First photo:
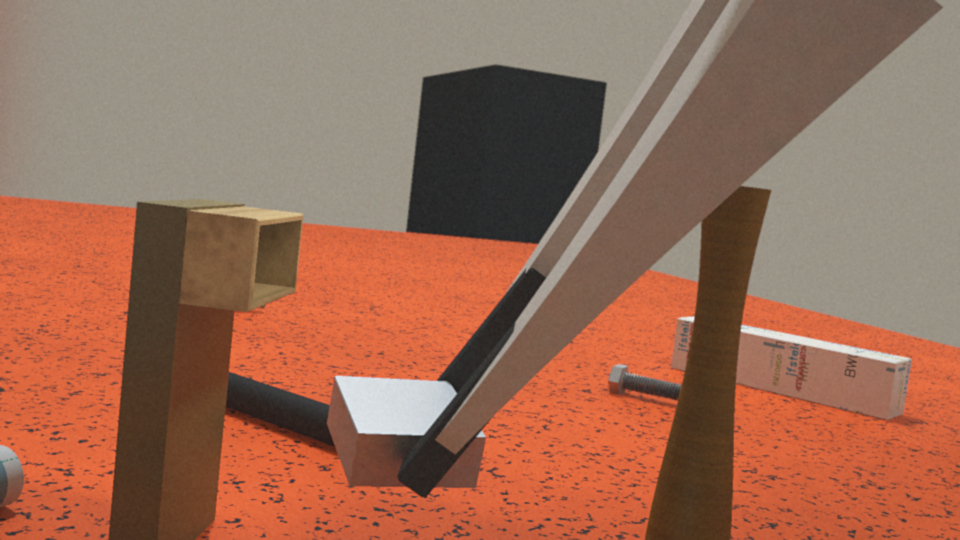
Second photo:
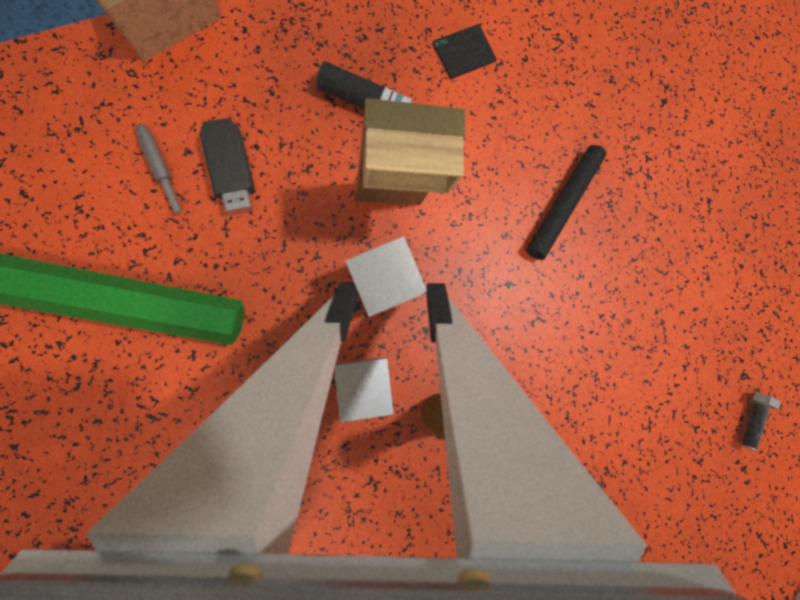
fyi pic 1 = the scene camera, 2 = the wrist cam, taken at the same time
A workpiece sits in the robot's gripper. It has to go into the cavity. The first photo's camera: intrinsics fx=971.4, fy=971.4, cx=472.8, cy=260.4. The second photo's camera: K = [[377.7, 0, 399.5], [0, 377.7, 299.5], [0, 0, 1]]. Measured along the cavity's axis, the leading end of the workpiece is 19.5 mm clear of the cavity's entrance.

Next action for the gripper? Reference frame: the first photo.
Tilt the workpiece's tail end 4 degrees toward the bottom of the picture and 24 degrees nearer to the camera, pivoting on its leading end. Turn it 10 degrees clockwise, as seen from its tail end. Move the workpiece 33.8 mm toward the top of the picture and 3.7 mm further from the camera. Then push it straight in.
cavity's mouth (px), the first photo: (278, 259)
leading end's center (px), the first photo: (341, 428)
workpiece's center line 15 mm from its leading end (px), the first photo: (410, 430)
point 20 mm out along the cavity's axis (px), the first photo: (368, 270)
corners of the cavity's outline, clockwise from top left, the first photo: (259, 225), (301, 219), (295, 287), (252, 304)
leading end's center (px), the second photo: (375, 249)
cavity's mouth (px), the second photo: (410, 182)
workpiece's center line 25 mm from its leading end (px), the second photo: (396, 300)
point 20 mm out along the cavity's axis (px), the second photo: (410, 234)
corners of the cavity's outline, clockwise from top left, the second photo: (369, 169), (458, 176), (446, 192), (366, 187)
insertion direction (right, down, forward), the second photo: [0.01, -1.00, 0.08]
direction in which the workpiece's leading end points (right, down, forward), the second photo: [-0.39, -0.92, 0.00]
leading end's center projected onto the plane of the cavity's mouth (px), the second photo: (376, 207)
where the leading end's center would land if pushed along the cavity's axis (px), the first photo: (250, 415)
